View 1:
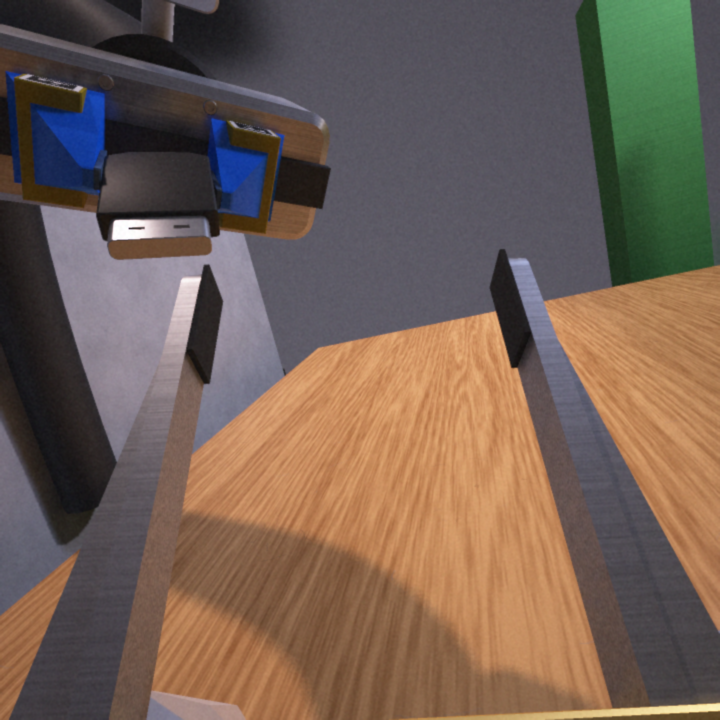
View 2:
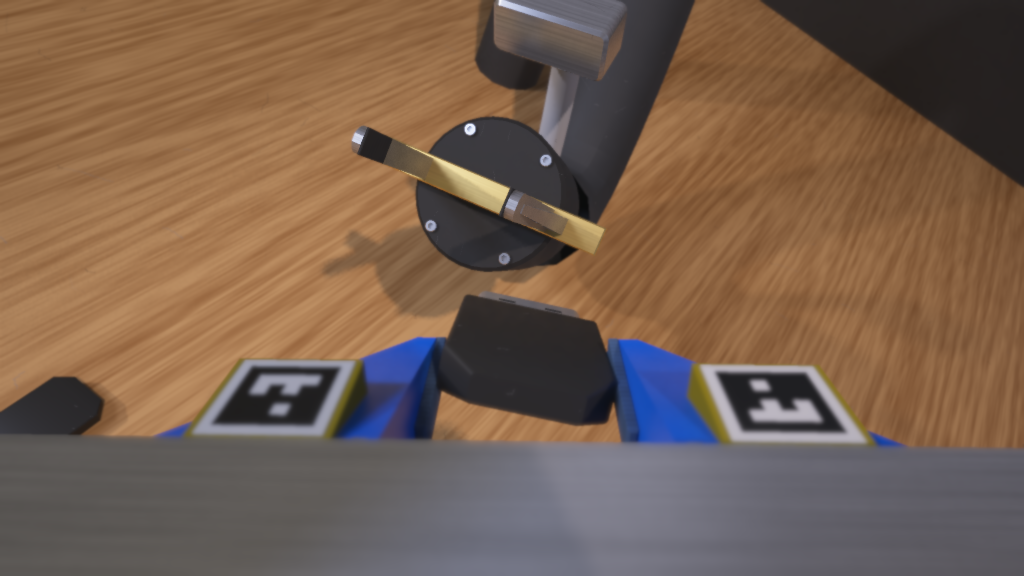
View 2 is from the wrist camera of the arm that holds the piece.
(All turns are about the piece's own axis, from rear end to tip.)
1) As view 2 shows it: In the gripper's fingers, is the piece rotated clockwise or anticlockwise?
Clockwise
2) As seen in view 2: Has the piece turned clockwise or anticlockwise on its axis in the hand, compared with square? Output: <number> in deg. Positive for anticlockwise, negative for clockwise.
-12
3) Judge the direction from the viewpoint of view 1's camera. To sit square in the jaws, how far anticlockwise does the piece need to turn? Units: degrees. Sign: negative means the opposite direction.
-12
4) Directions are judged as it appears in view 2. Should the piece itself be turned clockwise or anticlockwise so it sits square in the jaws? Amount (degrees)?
Anticlockwise, 12°
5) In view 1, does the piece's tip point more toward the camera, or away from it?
Toward
